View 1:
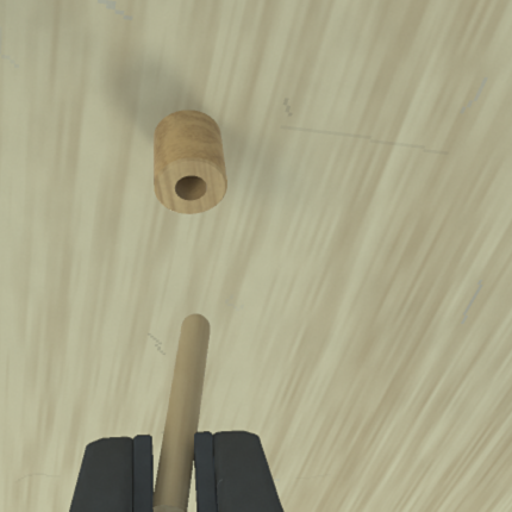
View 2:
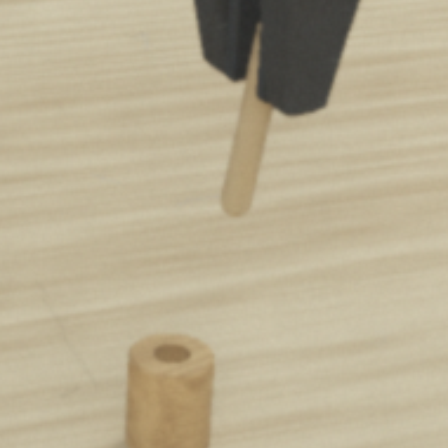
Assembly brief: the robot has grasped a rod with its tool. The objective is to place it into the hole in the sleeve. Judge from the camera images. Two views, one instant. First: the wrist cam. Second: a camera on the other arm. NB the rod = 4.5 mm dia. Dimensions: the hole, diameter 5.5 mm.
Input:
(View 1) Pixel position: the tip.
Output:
(197, 317)
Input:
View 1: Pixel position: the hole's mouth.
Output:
(190, 188)
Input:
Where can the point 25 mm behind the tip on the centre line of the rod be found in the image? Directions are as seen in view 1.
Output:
(175, 470)
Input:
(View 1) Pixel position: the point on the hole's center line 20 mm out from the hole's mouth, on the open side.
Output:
(197, 274)
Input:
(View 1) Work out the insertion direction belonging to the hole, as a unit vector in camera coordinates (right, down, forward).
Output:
[-0.07, -0.61, 0.79]
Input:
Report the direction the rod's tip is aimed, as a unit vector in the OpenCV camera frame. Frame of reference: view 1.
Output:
[0.10, -0.64, 0.76]
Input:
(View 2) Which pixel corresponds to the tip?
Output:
(233, 213)
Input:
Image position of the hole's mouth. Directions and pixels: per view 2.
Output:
(171, 353)
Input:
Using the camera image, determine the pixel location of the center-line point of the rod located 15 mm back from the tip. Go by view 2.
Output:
(252, 125)
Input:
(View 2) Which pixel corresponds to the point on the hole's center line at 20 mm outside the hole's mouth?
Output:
(178, 229)
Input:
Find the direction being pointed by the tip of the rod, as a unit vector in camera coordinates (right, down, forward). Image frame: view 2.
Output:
[-0.17, 0.87, 0.46]
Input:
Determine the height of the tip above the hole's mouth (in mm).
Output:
20 mm
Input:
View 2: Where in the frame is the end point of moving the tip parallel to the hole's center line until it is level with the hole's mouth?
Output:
(225, 338)
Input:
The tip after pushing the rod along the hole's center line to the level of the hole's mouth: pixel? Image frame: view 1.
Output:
(191, 228)
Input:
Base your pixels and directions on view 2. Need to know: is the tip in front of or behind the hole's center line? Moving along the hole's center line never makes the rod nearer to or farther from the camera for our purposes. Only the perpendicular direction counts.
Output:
behind
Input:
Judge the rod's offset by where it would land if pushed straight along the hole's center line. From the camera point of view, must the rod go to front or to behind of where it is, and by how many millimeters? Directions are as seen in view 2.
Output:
To front, 5 mm
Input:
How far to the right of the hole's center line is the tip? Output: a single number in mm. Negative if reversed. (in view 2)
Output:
8
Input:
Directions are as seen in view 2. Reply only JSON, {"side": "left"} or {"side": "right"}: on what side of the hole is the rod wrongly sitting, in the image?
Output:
{"side": "right"}
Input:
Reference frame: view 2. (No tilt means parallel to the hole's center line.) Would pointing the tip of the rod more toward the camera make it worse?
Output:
No
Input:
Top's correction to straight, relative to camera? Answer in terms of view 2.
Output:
7° away from the camera.
